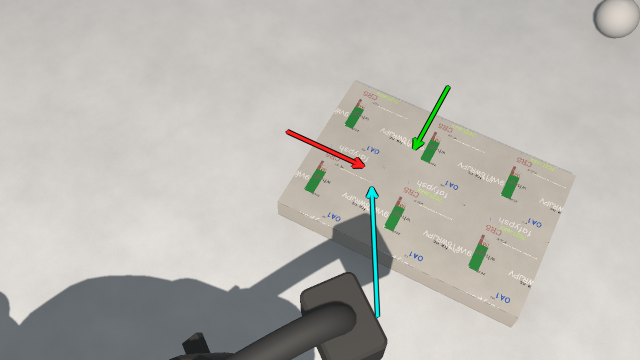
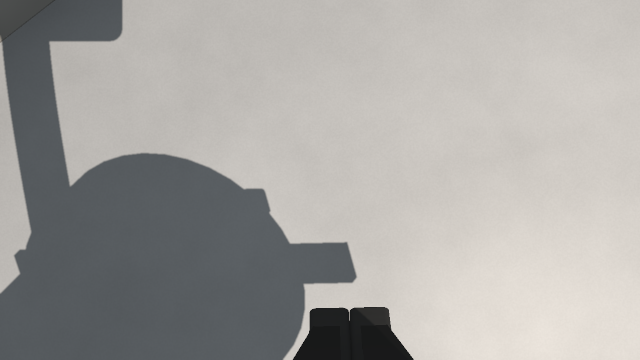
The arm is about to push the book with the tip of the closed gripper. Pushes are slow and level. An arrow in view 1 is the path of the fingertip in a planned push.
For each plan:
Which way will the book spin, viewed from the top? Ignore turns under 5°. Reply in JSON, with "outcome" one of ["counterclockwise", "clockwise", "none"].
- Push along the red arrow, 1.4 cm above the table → {"outcome": "none"}
